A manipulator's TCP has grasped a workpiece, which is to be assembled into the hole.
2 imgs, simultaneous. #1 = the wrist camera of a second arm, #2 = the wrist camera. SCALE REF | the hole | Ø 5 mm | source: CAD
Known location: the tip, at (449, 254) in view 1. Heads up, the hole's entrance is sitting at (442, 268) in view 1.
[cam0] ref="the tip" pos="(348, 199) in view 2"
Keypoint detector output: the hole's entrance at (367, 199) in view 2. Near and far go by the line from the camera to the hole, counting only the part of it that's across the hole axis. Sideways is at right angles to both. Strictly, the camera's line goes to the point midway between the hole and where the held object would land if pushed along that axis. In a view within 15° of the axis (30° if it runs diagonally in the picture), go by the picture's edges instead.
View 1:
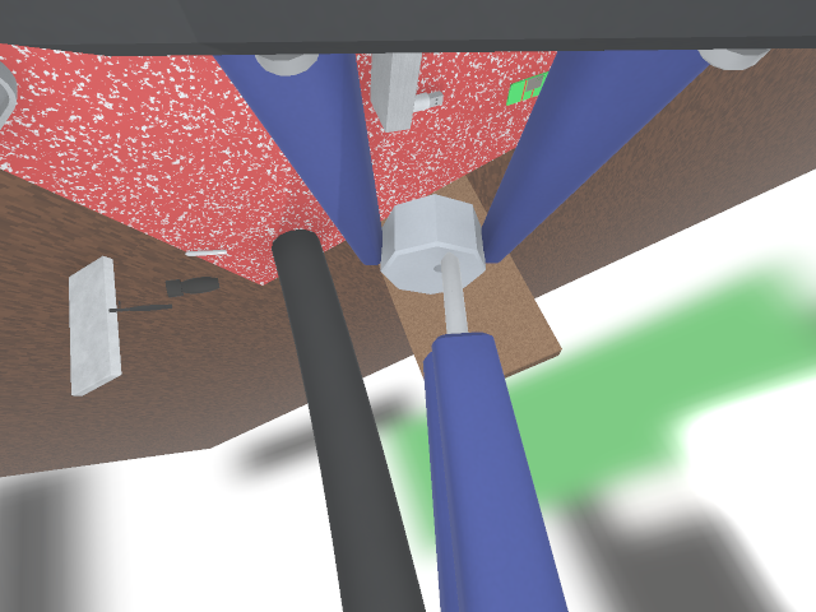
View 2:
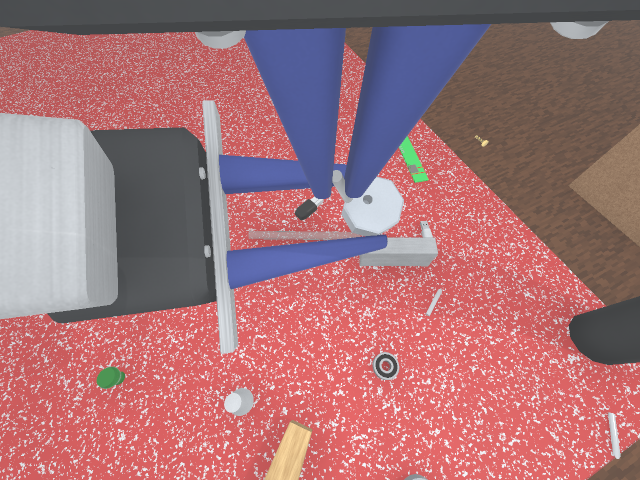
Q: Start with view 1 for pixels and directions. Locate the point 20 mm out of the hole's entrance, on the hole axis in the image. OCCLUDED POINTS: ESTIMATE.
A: (446, 334)
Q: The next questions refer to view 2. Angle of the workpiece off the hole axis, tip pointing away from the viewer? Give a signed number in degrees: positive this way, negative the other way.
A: 8
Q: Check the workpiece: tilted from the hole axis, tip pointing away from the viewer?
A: Yes
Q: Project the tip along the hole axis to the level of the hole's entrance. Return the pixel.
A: (348, 200)
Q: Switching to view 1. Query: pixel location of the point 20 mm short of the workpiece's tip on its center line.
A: (455, 317)
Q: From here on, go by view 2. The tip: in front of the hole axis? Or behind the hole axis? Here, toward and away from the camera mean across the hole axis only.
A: In front
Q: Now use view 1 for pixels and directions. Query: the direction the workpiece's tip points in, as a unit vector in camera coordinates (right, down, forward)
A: [-0.01, -0.80, 0.60]
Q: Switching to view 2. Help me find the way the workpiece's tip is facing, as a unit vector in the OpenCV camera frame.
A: [0.23, 0.11, 0.97]
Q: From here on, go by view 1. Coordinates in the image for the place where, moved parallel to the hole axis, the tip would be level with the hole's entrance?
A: (448, 250)
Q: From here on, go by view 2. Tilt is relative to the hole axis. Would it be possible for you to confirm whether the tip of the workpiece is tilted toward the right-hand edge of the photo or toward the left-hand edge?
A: It is tilted toward the right-hand edge.
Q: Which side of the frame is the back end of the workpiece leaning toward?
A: Left
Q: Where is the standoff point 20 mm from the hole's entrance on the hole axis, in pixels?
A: (375, 186)
